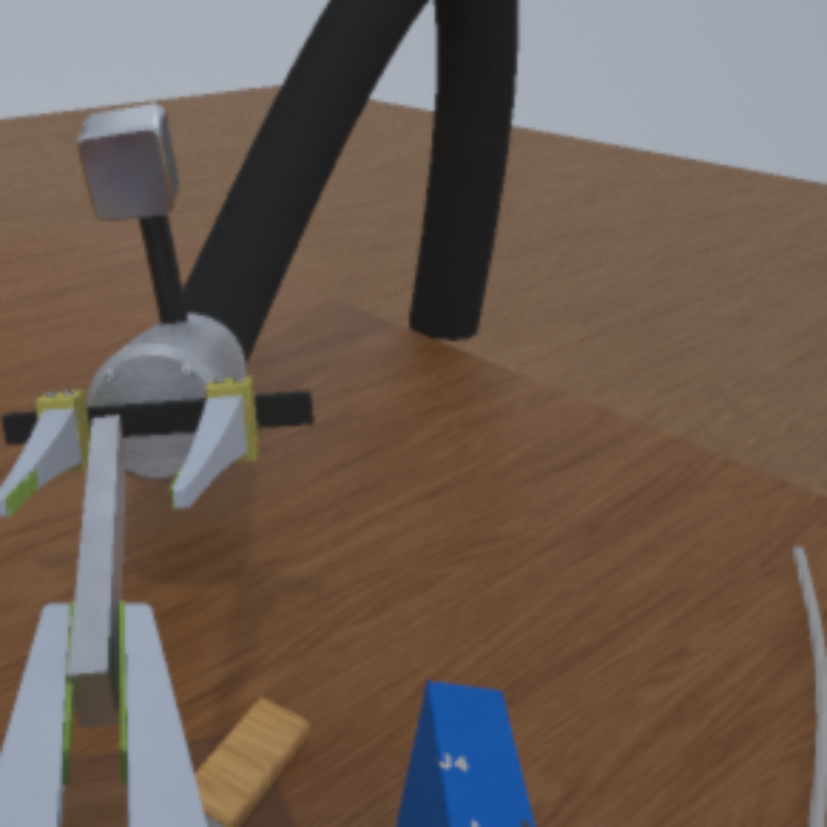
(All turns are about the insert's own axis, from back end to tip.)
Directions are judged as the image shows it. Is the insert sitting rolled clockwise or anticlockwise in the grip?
Anticlockwise

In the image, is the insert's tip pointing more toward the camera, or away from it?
Away
